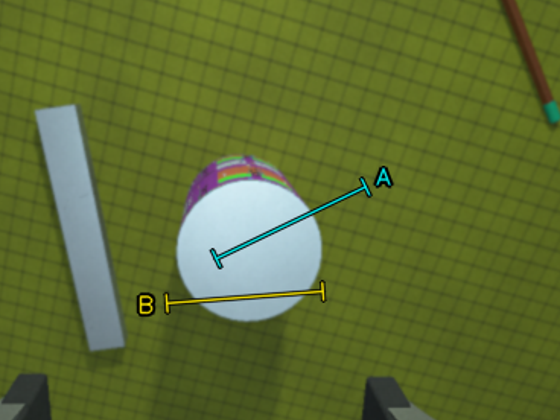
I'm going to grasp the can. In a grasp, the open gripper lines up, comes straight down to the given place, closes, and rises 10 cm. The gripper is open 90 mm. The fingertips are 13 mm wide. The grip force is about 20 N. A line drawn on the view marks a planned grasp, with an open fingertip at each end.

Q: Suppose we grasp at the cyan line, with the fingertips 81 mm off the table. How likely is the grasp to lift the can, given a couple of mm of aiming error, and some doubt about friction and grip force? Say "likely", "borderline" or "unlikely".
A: unlikely
